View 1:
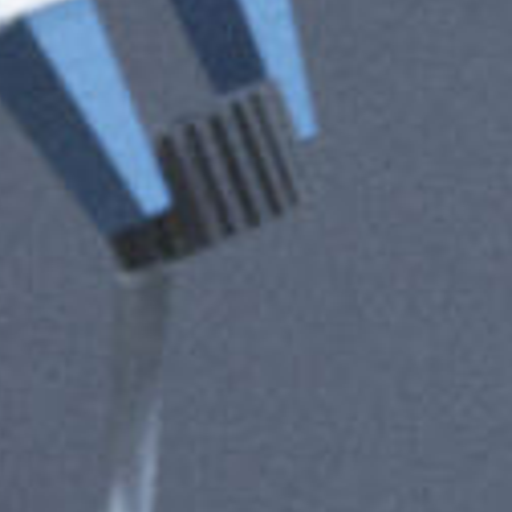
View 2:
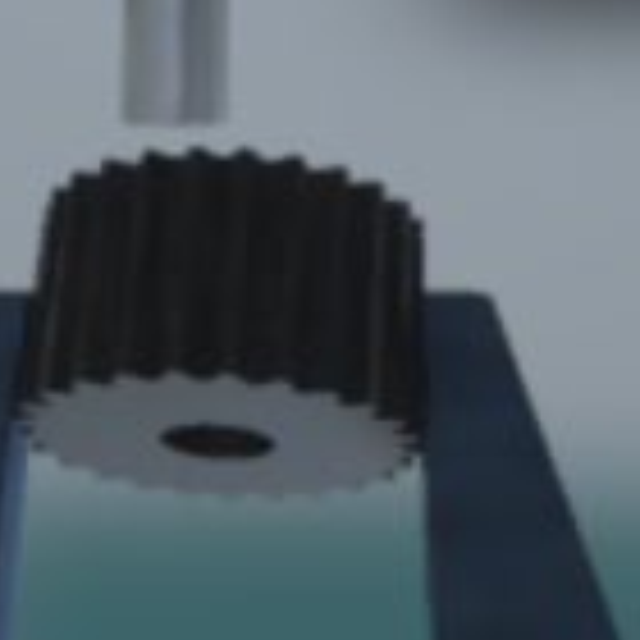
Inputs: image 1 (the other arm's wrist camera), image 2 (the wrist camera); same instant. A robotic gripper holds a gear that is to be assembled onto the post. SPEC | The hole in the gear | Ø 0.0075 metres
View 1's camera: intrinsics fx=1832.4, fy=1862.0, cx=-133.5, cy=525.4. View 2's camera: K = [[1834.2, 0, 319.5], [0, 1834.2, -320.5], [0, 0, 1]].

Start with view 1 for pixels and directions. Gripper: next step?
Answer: Swing the gear's tail end 27 deg right and 16 deg to the near side, pivoting on its leading end. Shift the gear 8.8 mm left and 1.5 mm to the far side. Then guide it straight on.
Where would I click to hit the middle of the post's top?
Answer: (144, 278)
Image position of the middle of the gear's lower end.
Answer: (219, 229)
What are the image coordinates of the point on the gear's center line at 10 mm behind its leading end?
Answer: (189, 154)
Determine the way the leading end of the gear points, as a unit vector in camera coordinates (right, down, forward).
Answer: [0.40, 0.89, 0.19]
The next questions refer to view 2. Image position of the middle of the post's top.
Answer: (174, 121)
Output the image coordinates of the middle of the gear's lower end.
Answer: (235, 227)
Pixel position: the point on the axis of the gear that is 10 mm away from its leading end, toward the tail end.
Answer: (223, 375)
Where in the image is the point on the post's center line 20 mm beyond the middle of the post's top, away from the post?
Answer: (171, 443)
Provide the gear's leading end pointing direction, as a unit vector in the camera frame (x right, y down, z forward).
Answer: [0.05, -0.78, 0.63]
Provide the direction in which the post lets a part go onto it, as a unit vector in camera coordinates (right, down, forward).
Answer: [0.00, -0.99, 0.14]
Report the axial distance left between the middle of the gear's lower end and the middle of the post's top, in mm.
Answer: 7.9
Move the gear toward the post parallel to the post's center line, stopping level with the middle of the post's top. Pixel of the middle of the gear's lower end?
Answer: (236, 109)
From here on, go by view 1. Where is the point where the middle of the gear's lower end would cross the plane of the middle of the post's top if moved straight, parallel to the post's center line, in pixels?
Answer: (212, 288)
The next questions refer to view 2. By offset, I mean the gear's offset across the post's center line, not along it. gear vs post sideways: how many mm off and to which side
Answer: 4.1 mm, right
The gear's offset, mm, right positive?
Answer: 4.1 mm
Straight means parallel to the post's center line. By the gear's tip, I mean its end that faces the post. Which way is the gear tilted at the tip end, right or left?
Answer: Right
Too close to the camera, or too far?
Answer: Too far.
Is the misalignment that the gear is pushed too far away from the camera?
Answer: Yes
